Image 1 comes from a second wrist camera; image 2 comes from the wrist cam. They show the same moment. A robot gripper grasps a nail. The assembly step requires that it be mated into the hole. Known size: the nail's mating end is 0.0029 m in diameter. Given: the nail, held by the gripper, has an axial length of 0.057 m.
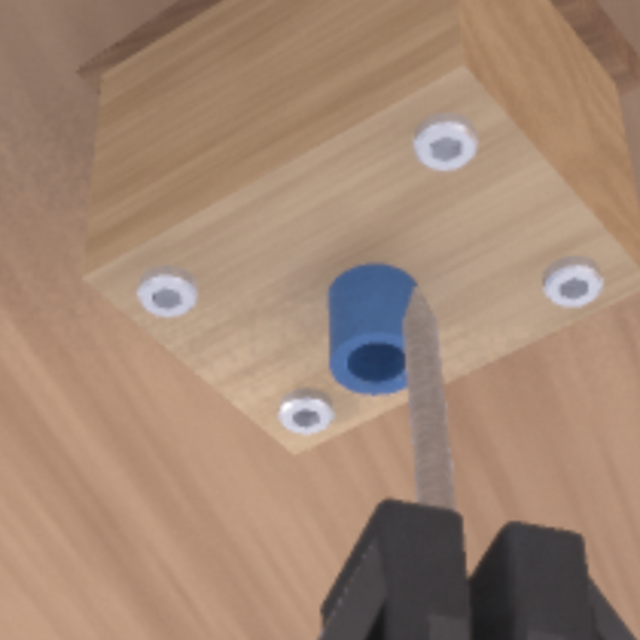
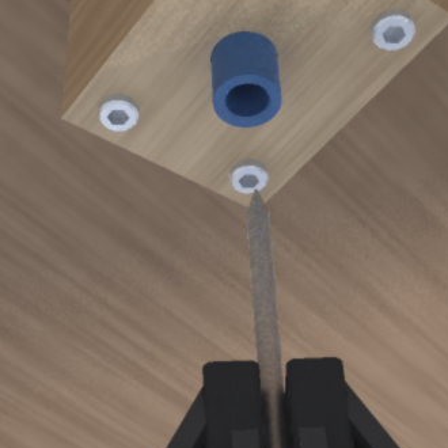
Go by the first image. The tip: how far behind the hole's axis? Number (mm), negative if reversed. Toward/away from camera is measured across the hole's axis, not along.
-12.1
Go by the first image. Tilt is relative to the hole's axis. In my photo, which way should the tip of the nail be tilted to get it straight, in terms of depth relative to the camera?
Toward the camera
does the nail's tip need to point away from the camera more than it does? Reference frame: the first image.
no
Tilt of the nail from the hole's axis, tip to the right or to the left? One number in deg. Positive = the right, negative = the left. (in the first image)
-0.8
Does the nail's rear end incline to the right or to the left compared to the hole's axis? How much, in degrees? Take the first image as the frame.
right, 0.8°
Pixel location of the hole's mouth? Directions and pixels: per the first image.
(377, 364)
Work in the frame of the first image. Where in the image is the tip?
(416, 287)
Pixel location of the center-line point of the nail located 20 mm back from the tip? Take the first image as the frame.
(433, 471)
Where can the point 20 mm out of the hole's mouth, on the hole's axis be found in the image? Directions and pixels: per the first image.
(386, 549)
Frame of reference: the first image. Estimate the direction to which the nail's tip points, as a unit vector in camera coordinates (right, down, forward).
[-0.04, -0.70, 0.72]
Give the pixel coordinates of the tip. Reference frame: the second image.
(255, 189)
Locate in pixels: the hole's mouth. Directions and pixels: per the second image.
(247, 101)
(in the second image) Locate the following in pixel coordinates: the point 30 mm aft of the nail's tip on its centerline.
(271, 388)
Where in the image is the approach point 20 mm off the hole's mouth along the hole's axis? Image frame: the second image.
(256, 220)
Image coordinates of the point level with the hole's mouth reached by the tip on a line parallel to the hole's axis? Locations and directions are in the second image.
(254, 176)
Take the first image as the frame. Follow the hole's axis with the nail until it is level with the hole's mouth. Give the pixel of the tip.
(414, 266)
